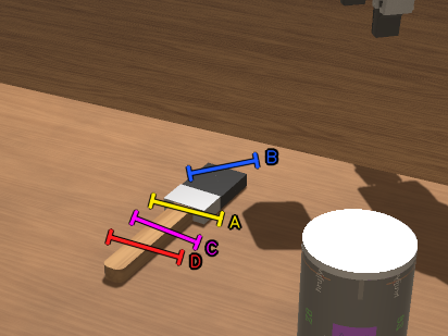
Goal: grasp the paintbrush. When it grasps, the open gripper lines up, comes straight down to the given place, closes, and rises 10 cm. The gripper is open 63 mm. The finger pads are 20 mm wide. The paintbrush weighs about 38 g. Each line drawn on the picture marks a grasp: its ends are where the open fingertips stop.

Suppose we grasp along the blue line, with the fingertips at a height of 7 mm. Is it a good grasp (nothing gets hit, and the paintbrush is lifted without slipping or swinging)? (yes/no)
no
